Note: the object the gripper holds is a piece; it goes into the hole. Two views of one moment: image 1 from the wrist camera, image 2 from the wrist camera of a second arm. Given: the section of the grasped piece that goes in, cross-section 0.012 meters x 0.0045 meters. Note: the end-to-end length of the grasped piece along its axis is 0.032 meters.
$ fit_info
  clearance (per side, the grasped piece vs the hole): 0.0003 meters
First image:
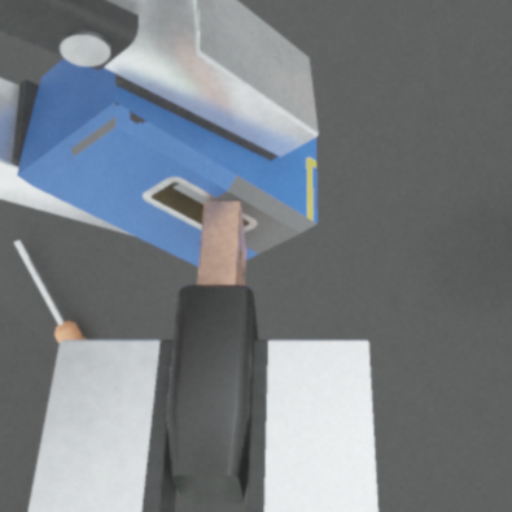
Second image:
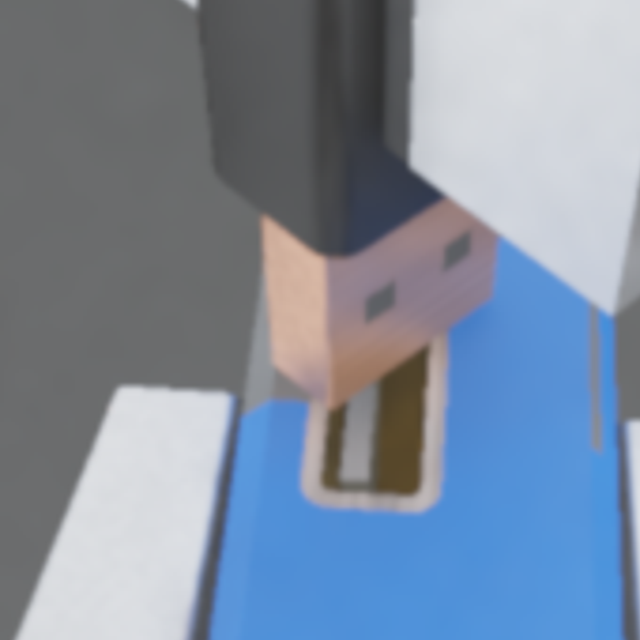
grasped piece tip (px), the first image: [226, 226]
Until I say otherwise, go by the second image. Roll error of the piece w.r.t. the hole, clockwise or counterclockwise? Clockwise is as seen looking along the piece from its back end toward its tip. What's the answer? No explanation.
clockwise
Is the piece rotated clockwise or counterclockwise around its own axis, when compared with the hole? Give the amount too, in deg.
clockwise, 43°
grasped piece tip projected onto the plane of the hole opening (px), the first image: [226, 224]
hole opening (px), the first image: [201, 210]
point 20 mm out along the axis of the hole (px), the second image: [381, 72]
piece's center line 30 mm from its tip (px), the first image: [210, 468]
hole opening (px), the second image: [378, 397]
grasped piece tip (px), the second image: [385, 330]
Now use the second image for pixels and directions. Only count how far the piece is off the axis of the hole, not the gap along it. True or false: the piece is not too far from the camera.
False
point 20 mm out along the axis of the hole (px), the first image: [188, 363]
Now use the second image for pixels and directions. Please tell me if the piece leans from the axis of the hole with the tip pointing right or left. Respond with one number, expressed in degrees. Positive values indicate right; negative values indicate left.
0
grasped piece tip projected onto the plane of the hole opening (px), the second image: [385, 334]
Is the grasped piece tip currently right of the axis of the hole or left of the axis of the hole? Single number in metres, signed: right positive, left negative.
0.0003
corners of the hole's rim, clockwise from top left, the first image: [148, 196], [175, 180], [251, 222], [224, 236]
